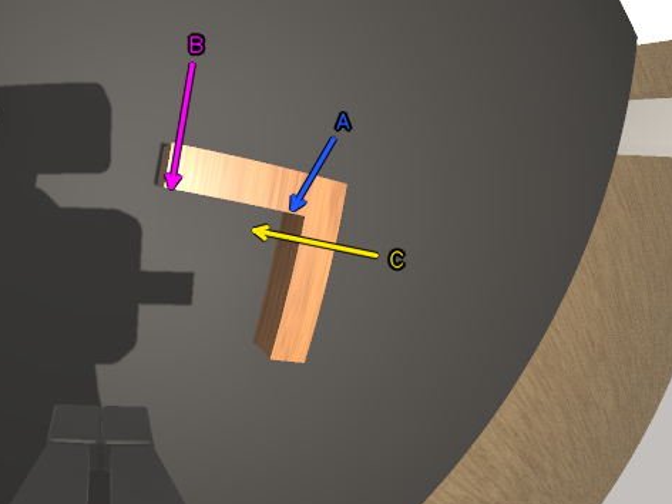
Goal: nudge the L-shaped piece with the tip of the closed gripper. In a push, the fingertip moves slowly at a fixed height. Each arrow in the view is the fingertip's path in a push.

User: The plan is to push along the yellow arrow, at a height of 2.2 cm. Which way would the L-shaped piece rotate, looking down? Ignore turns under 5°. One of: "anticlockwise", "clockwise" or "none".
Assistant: none
